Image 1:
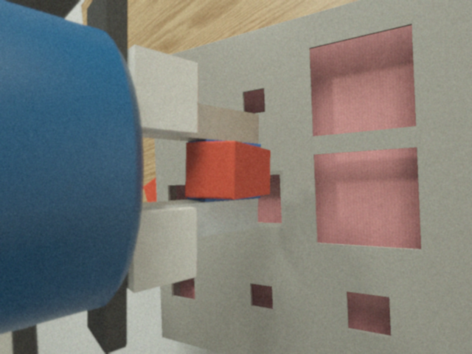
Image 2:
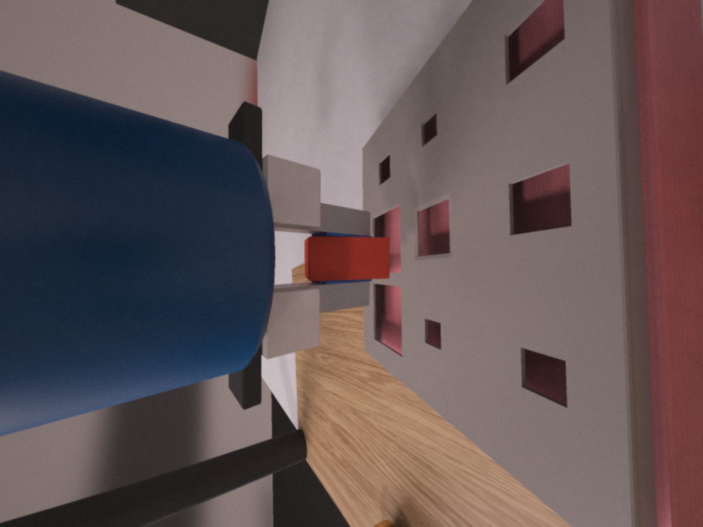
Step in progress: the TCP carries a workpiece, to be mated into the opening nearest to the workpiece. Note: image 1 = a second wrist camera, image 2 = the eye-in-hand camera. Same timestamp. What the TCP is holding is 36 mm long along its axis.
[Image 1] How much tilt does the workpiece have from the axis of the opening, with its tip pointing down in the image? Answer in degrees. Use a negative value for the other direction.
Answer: 1
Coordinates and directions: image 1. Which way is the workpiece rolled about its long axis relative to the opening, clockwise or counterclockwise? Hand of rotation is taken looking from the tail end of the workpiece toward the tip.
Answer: clockwise
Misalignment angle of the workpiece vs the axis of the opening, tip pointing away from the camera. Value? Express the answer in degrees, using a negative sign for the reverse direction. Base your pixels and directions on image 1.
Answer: 3
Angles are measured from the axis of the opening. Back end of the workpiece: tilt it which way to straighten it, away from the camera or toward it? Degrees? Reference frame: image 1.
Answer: Away from the camera, 3°
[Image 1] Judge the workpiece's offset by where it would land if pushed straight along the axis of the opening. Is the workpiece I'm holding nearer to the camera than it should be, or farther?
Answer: It's nearer than it should be.
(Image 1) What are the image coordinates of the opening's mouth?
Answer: (257, 199)
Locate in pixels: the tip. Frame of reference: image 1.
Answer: (250, 171)
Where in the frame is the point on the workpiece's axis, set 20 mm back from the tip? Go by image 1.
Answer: (230, 170)
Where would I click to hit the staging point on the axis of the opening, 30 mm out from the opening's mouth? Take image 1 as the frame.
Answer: (229, 204)
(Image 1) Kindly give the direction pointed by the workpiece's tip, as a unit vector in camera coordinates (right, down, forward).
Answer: [0.42, 0.00, 0.91]
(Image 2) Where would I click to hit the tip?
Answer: (382, 258)
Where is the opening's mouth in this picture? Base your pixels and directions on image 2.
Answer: (430, 230)
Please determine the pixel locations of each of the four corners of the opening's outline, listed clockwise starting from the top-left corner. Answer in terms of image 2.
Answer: (416, 211), (447, 198), (448, 253), (416, 256)
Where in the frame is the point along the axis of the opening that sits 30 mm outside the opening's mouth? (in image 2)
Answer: (373, 226)
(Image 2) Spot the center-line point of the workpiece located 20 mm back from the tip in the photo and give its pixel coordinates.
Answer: (341, 258)
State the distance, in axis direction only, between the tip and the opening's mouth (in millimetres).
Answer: 23
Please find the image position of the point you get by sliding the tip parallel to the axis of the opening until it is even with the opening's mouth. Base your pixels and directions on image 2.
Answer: (422, 258)
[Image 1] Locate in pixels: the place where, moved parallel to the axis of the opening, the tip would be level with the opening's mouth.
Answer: (269, 172)
